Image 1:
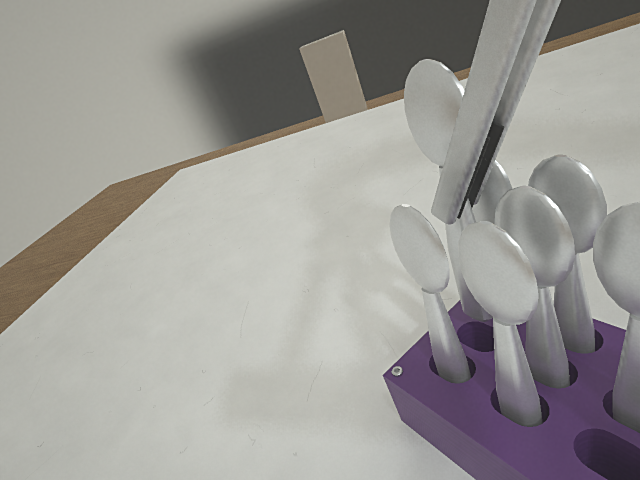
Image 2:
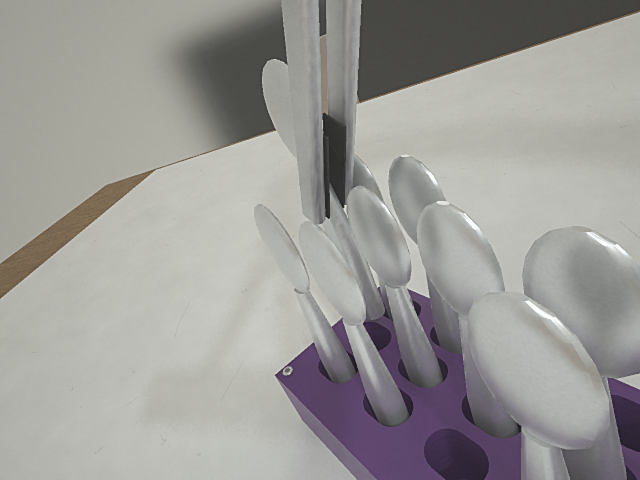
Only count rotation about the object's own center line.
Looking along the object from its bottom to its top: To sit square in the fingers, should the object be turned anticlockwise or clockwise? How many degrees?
7° anticlockwise

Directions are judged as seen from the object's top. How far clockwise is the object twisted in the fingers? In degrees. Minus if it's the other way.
-7

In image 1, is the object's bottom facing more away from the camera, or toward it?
away
